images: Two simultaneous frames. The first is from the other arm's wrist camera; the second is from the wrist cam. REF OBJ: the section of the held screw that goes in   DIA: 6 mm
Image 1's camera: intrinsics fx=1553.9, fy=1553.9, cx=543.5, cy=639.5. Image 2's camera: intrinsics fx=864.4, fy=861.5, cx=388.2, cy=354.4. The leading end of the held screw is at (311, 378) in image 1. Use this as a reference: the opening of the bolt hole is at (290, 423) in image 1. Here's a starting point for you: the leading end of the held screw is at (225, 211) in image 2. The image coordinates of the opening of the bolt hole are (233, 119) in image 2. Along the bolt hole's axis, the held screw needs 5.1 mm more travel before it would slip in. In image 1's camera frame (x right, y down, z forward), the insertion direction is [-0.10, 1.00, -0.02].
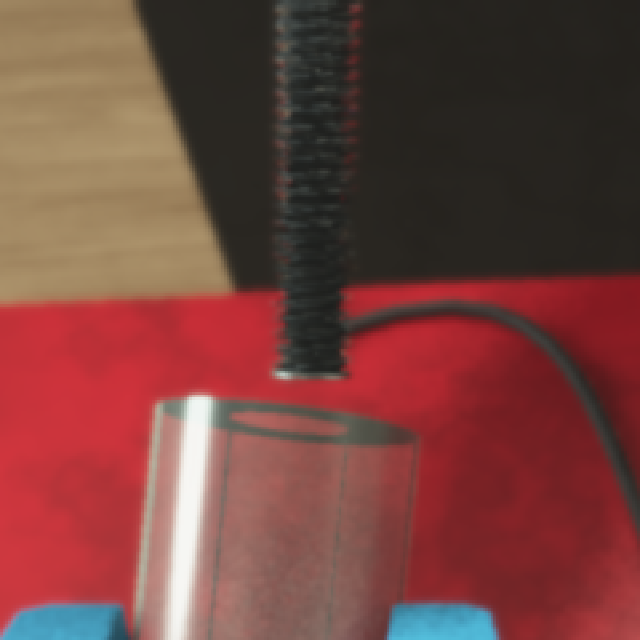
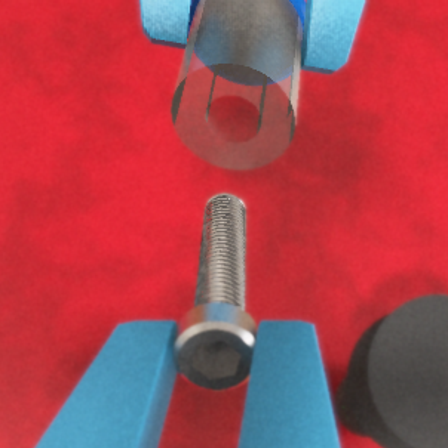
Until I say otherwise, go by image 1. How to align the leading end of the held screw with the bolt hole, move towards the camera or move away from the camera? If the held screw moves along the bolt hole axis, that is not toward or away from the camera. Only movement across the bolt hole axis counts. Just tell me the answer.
Towards
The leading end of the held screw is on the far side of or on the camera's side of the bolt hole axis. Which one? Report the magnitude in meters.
Far side, 0.0119 m
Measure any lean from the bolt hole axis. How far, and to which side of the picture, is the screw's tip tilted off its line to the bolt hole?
5° to the right
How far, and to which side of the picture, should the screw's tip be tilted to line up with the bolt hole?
5° to the left
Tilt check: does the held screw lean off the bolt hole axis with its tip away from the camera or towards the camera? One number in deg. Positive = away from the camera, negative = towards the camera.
14
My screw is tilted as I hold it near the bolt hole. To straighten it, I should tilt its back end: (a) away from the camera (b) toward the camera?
a
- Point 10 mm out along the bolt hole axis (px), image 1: (305, 269)
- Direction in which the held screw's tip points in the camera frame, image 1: [-0.05, 0.97, 0.23]
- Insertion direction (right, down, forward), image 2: [-0.02, -0.75, 0.66]
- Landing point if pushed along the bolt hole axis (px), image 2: (229, 189)
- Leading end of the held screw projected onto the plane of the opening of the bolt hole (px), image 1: (304, 448)
